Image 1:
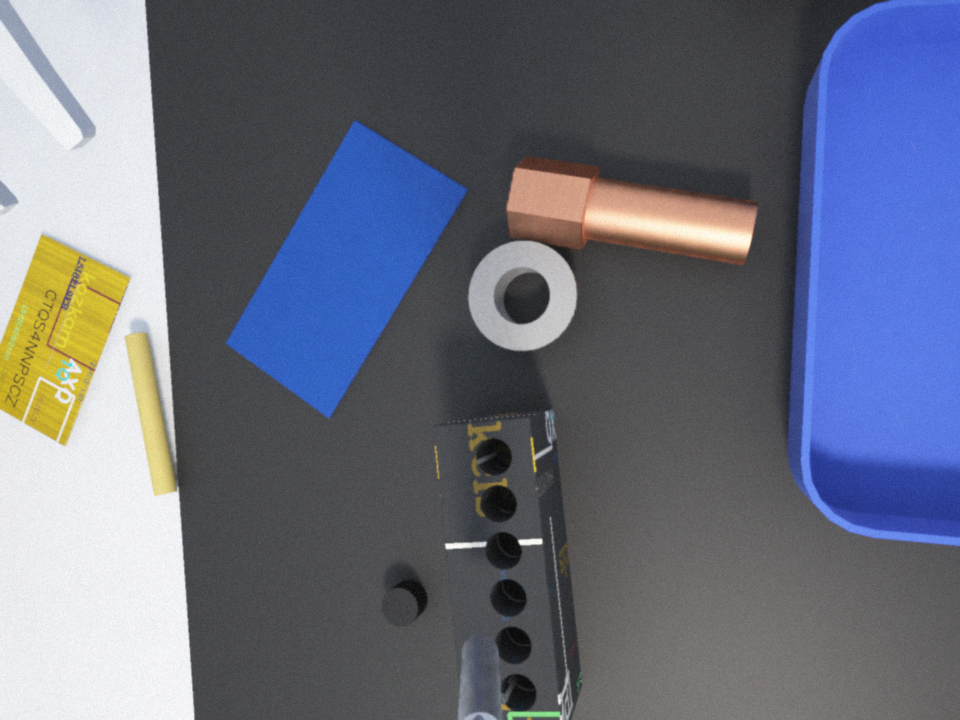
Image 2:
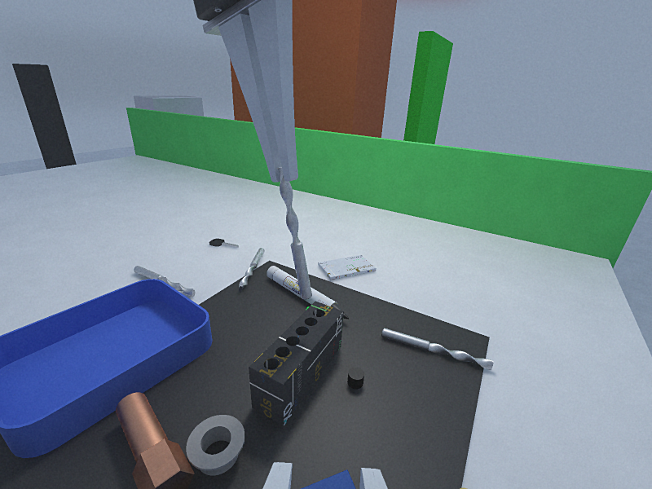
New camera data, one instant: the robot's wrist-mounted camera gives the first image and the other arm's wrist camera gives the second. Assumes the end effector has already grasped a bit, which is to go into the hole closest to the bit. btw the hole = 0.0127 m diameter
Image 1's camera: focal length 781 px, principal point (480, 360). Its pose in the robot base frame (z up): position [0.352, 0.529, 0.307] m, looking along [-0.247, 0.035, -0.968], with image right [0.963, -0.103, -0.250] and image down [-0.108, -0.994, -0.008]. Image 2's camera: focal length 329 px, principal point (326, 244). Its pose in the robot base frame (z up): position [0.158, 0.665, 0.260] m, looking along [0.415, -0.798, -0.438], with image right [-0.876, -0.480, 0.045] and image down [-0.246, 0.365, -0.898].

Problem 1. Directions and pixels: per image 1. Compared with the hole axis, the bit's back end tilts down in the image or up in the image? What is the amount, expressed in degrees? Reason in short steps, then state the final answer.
Leading end at (480, 650)
30 mm back along its center line: (480, 694)
If it were straight, that would be at (450, 692)
The difference has a component of 1.0 px down in the image
At about 3.93 px/mm, that's 1.0 / 3.93 = 0.3 mm
Its back end leans asin(0.3 / 30) = 1° that way, so its leading end points up in the image
Answer: 1° down
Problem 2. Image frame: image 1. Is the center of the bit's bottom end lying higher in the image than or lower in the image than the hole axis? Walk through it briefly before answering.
Leading end at (480, 650), hole at (508, 597)
Gap along the axis ≈ 35.9 mm
Pushed straight in, it lands at (506, 613)
Its miss has a component of 15.5 px down in the image
Scale that way ≈ 2.97 px/mm
Offset = 15.5 / 2.97 = 5.2 mm
Answer: lower
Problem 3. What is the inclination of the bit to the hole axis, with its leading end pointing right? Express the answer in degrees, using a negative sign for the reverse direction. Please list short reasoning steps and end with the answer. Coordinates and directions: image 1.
Leading end at (480, 650)
30 mm back along its center line: (480, 694)
If it were straight, that would be at (450, 692)
The difference has a component of 28.4 px right
At about 3.8 px/mm, that's 28.4 / 3.8 = 7.5 mm
Its back end leans asin(7.5 / 30) = 14° that way, so its leading end points left
Answer: -14
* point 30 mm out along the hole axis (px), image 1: (486, 626)
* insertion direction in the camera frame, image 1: [0.25, 0.01, 0.97]
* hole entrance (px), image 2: (302, 330)
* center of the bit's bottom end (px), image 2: (306, 297)
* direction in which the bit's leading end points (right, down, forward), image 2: [0.16, 0.94, 0.29]
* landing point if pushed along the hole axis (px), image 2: (306, 328)
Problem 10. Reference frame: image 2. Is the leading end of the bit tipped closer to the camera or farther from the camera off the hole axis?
closer
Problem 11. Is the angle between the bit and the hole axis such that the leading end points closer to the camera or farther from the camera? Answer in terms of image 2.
closer
